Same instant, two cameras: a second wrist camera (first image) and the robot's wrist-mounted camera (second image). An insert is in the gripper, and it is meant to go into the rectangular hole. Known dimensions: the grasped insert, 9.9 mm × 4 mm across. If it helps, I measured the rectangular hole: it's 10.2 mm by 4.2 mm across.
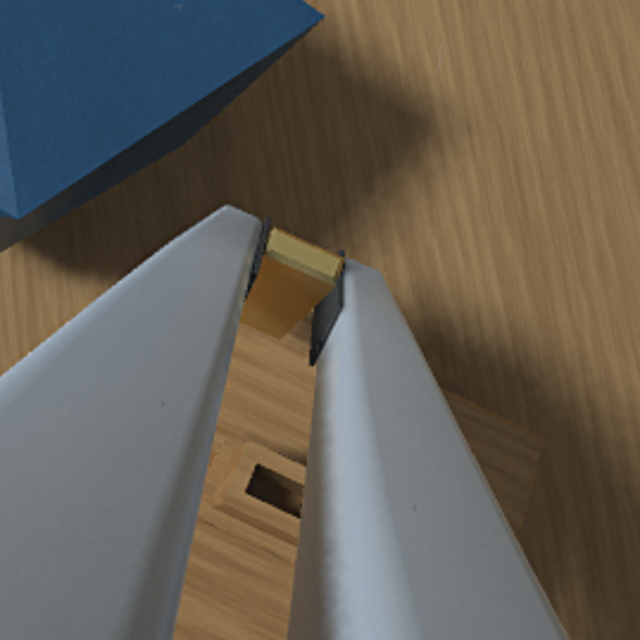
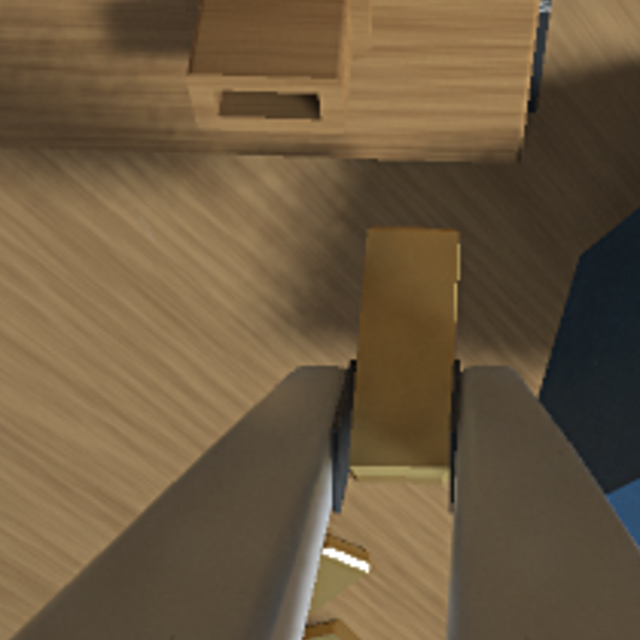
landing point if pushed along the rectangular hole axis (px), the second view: (414, 219)
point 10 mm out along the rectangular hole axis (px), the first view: (300, 489)
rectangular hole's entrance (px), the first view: (283, 493)
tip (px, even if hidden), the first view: (252, 315)
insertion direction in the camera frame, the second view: [0.00, -0.81, 0.58]

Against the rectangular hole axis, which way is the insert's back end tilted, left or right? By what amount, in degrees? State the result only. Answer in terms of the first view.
3° right

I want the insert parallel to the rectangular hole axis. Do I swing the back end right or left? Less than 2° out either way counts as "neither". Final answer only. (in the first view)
left

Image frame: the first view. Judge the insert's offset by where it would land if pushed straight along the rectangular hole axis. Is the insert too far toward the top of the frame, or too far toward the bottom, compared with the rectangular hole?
Too far toward the top

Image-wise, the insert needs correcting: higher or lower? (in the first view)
Lower
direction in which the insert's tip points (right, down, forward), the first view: [-0.33, 0.48, 0.81]
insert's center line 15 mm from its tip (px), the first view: (279, 284)
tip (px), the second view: (414, 232)

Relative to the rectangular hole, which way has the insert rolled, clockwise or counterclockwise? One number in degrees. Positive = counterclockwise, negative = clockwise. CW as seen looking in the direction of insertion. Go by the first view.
3
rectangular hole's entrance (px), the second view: (267, 105)

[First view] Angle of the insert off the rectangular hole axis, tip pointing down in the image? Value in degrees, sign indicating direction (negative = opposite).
4

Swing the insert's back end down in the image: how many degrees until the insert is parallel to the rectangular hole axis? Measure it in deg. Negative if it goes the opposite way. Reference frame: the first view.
4
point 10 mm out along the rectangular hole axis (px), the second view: (256, 190)
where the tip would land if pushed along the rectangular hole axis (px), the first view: (250, 318)
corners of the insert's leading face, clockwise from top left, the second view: (374, 226), (452, 228), (452, 238), (376, 237)

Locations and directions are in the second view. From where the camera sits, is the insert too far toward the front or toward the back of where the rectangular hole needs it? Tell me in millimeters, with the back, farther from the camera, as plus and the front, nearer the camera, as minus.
+18.6 mm

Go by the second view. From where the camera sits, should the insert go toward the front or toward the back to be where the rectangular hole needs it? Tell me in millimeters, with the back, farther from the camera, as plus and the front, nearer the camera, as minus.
-18.6 mm
